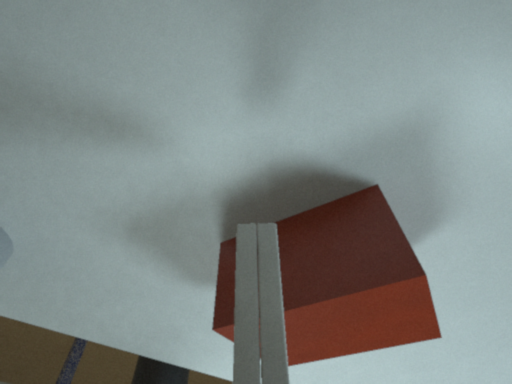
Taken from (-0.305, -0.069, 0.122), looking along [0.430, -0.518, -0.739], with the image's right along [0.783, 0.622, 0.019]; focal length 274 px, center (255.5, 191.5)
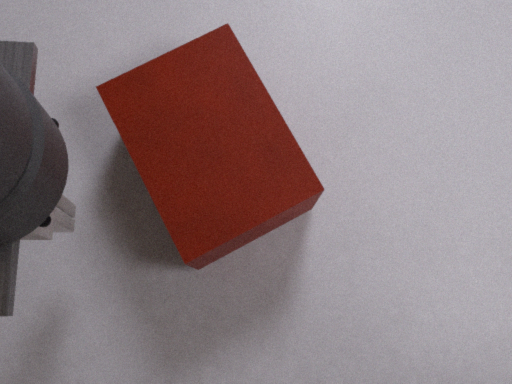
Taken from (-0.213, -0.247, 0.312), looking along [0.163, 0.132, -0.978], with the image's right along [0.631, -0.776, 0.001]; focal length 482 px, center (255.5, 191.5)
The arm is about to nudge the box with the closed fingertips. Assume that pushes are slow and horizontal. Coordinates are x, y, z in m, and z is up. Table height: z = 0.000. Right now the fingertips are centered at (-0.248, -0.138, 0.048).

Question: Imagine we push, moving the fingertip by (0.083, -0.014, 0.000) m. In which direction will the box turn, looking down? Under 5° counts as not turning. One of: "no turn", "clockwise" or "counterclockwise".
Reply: clockwise
